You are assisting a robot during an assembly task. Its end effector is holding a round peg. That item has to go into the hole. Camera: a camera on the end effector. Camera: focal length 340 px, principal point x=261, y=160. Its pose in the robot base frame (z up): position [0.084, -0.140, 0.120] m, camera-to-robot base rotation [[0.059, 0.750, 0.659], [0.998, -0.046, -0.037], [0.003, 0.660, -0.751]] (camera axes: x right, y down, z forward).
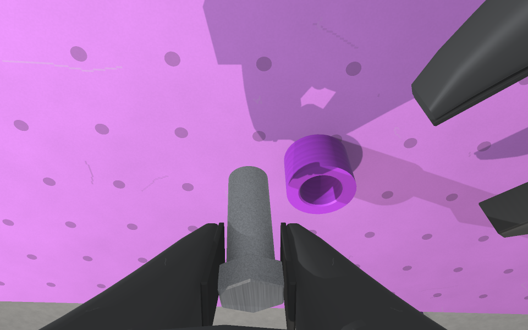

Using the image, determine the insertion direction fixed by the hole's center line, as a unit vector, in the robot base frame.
[0.00, 0.00, -1.00]
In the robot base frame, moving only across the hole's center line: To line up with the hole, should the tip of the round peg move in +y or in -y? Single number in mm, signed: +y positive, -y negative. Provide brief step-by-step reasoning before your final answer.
Move right ≈ 28.0 mm, along [-0.05, 1.00, 0.00]
Move away from the camera ≈ 21.0 mm, along [1.00, 0.05, 0.00]
y: 28.0 × 1.0 + 21.0 × 0.05 = 29.0 mm
Answer: +29.0
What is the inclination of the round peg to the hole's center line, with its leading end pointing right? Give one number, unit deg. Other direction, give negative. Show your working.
Leading end at x=248, y=180
30 mm back along its center line: x=250, y=253
If it were straight, that would be at x=245, y=251
The difference has a component of 4.5 px right
At about 3.32 px/mm, that's 4.5 / 3.32 = 1.4 mm
Its tail end leans asin(1.4 / 30) = 3° that way, so its leading end points left
Answer: -3
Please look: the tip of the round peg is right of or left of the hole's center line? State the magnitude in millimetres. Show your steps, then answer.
Leading end at x=248, y=180, hole at x=321, y=191
Gap along the axis ≈ 11.0 mm
Pushed straight in, it lands at x=248, y=160
Its miss has a component of 69.3 px left
Scale that way ≈ 2.47 px/mm
Offset = 69.3 / 2.47 = 28.1 mm
Answer: 28.1 mm left
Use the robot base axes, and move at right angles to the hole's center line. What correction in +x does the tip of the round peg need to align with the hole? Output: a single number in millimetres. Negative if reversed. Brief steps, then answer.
Move right ≈ 28.0 mm, along [-0.05, 1.00, 0.00]
Move away from the camera ≈ 21.0 mm, along [1.00, 0.05, 0.00]
x: 28.0 × -0.05 + 21.0 × 1.0 = 19.6 mm
Answer: +19.6
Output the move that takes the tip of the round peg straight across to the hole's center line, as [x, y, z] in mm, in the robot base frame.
[19.6, 29.0, 0.0]
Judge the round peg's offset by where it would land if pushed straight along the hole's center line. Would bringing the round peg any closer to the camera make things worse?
Yes
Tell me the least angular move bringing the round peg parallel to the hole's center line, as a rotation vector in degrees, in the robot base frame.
[3, -2, 0]
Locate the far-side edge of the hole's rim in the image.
x=321, y=205
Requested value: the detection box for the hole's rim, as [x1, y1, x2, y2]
[300, 176, 342, 205]
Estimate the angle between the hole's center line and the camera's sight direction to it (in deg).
47
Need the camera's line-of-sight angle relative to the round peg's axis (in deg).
47
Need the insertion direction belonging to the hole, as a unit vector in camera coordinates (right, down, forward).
[0.00, -0.66, 0.75]
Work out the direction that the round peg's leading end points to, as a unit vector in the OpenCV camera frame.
[-0.05, -0.69, 0.72]
